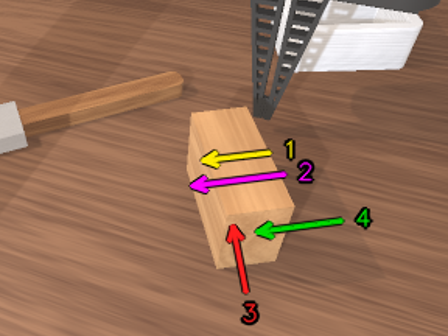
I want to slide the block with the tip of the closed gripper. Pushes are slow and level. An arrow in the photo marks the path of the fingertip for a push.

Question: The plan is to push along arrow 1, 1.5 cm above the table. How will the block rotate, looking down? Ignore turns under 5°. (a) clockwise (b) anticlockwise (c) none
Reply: b
